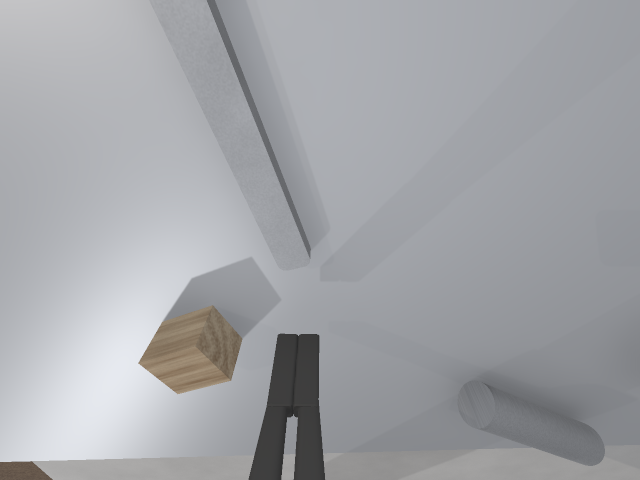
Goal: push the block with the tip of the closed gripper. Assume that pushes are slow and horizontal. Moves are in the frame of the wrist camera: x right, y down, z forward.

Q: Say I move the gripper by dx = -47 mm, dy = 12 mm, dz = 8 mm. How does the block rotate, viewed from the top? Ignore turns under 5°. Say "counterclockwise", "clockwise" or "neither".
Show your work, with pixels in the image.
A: The push goes from (298, 339) to (206, 358).
In the image, it goes mostly left.
The center of mass is at (195, 349). Projected to the push's height, it's at (190, 361).
The push's line passes through the center of mass.
Pushing left, through the center of mass, slides it with almost no turn.
Answer: neither

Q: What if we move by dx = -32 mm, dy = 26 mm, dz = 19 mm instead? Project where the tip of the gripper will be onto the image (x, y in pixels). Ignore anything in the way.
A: (241, 376)

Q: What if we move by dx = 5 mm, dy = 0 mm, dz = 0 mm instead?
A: (308, 339)
